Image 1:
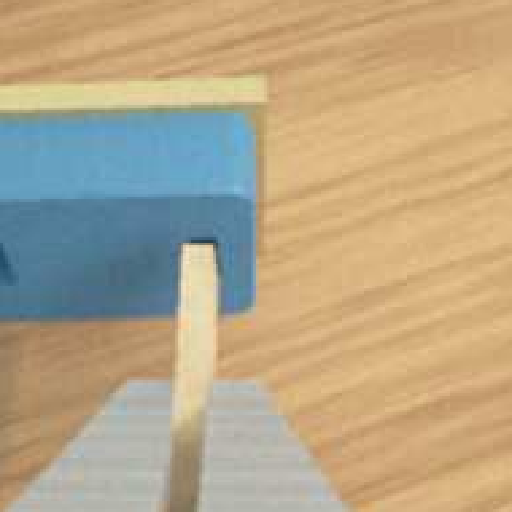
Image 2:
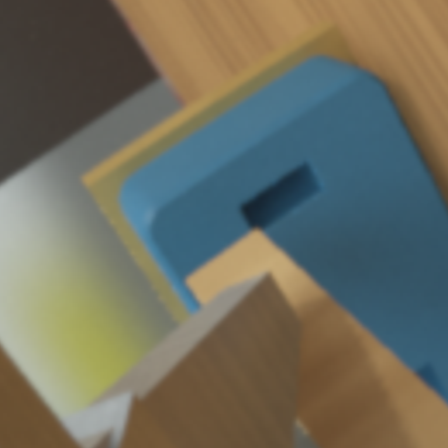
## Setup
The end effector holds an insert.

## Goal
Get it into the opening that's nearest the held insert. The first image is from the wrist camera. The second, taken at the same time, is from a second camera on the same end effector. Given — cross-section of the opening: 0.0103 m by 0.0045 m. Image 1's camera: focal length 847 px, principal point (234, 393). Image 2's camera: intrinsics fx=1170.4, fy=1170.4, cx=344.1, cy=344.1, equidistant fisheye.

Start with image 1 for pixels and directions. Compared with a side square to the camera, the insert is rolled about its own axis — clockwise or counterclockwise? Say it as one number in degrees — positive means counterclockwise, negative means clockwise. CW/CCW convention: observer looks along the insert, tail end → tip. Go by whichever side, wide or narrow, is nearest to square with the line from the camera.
6
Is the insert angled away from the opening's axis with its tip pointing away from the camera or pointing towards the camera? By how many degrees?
0°
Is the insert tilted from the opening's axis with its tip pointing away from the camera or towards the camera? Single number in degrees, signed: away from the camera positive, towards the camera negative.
0
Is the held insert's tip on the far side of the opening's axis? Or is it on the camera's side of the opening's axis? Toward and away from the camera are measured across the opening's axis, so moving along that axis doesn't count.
camera's side
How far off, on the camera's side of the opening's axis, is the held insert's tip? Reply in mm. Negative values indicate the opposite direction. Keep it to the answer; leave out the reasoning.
11
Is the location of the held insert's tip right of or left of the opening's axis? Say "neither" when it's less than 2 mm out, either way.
neither
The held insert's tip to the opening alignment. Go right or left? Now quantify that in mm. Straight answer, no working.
0 mm
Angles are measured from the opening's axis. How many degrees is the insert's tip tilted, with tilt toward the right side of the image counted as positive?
2°
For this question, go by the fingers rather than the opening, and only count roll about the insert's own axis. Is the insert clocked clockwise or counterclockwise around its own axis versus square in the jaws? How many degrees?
1° counterclockwise
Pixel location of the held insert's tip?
(200, 265)
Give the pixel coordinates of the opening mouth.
(203, 258)
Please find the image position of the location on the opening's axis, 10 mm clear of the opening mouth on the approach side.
(204, 309)
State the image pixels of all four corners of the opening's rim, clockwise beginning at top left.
(187, 240), (216, 239), (218, 275), (192, 276)
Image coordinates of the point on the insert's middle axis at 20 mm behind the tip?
(195, 384)
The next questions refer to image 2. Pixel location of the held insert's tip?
(230, 268)
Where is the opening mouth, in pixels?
(282, 198)
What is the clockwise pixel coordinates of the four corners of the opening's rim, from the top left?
(239, 207), (308, 161), (324, 190), (256, 236)
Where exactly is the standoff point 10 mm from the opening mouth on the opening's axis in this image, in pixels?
(310, 219)
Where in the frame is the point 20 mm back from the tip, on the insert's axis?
(290, 332)
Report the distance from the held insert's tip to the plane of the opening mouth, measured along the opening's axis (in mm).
9
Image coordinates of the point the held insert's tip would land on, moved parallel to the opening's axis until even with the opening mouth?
(209, 247)
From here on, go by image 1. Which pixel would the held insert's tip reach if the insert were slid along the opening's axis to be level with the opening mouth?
(200, 217)
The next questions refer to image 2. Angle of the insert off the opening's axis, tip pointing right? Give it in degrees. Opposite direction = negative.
-1
